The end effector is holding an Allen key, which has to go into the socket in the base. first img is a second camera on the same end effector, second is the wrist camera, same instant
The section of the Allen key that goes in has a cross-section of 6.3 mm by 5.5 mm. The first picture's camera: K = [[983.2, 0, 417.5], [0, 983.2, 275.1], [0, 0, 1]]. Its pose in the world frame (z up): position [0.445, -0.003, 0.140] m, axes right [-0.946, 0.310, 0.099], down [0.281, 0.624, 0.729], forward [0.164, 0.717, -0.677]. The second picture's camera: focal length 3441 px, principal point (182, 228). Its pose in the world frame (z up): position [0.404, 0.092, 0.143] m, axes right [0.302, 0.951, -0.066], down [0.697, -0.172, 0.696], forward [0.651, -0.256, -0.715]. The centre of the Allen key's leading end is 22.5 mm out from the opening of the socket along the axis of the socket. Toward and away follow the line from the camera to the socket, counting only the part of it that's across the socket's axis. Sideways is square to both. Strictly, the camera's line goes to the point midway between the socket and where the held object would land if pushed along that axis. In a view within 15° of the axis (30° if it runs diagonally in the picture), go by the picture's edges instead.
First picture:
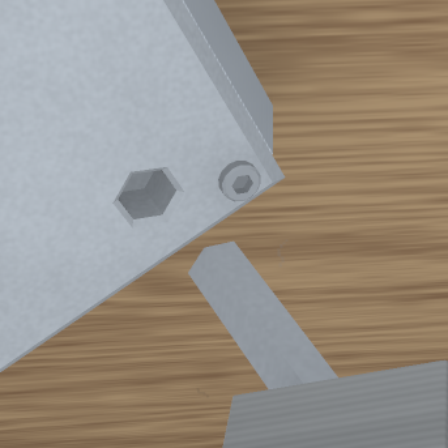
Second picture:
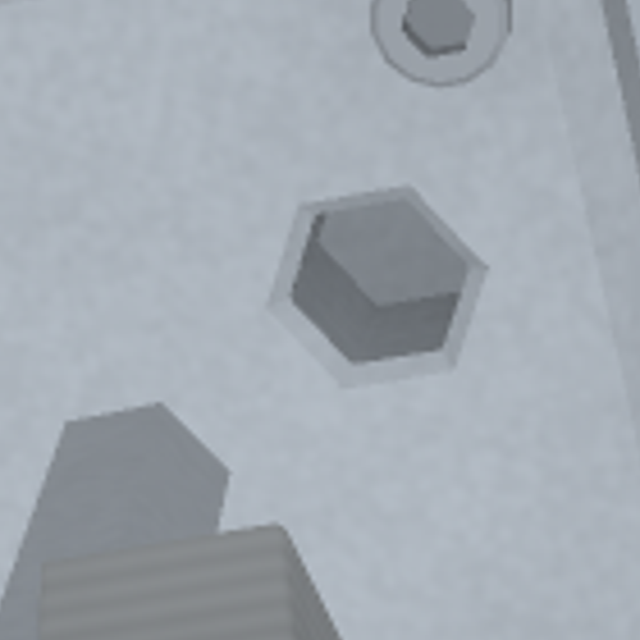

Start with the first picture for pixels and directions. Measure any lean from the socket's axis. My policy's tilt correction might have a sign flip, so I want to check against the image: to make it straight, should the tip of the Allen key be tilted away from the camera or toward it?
The tip should be tilted away from the camera.
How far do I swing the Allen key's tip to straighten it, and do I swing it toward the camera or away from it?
6°, away from the camera
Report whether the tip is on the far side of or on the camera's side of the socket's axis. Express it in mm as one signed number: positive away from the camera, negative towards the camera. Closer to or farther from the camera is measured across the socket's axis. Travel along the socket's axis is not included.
-4.3
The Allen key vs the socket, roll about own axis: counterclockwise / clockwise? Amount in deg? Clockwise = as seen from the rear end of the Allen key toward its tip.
0 degrees
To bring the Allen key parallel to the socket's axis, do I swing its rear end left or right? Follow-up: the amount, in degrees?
0 degrees
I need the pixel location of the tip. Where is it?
(215, 263)
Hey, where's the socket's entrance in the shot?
(149, 197)
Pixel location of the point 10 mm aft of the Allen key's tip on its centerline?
(260, 325)
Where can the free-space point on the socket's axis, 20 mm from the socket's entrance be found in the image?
(211, 286)
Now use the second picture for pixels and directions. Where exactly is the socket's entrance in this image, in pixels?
(376, 288)
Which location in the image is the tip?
(135, 487)
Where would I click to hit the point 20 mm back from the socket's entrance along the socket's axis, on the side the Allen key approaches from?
(288, 487)
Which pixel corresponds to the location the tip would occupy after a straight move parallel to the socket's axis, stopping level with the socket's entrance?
(257, 264)
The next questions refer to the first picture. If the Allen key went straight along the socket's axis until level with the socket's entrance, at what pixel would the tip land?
(143, 164)
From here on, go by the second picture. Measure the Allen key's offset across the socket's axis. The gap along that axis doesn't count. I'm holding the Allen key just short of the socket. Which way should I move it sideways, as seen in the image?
Right.
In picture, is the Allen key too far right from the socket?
No
